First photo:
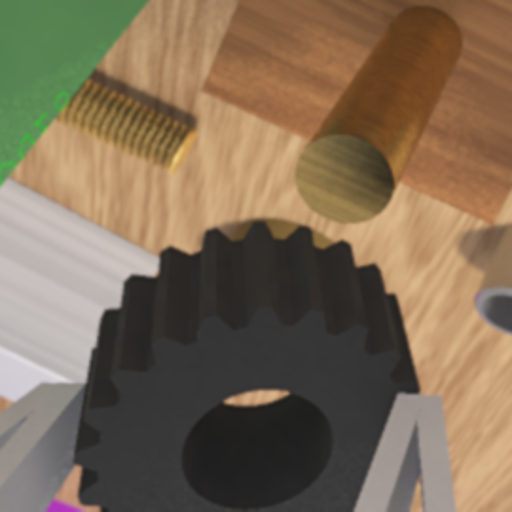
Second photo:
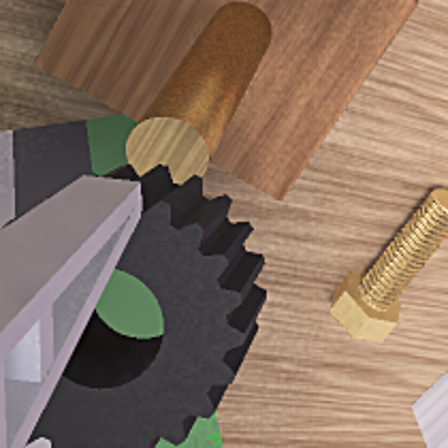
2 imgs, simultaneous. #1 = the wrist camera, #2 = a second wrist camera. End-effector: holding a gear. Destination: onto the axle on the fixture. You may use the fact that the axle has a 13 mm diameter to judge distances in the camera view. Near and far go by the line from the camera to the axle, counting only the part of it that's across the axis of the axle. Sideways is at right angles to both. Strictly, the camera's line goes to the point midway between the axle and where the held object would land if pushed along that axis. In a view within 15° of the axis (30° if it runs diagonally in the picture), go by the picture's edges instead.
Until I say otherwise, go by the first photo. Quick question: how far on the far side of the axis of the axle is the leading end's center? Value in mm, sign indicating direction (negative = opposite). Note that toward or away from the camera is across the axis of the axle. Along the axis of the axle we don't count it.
6.0
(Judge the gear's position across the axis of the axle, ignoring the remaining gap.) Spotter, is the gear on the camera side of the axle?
No
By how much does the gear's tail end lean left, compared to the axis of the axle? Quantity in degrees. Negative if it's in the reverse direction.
-17
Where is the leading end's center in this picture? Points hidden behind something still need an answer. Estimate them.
(254, 351)
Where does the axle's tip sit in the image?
(344, 180)
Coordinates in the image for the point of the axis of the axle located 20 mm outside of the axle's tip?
(298, 259)
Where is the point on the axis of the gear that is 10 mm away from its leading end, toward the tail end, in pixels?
(257, 408)
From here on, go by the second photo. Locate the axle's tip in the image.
(167, 153)
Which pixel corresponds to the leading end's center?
(143, 285)
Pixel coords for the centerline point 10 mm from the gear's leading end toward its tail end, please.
(119, 310)
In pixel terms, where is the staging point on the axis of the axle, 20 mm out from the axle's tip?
(125, 224)
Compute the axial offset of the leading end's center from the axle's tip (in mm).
29.9 mm
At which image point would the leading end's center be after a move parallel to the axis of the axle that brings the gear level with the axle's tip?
(202, 170)
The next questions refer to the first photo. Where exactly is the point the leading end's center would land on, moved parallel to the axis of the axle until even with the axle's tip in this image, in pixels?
(330, 217)
